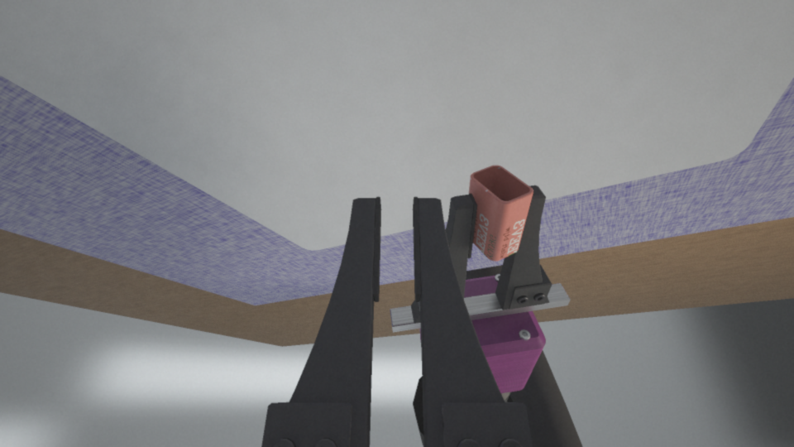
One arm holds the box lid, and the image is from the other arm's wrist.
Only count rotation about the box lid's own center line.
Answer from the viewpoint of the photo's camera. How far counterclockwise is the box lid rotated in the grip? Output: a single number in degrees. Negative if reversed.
+20
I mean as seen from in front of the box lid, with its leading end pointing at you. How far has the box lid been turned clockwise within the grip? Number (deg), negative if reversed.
-20
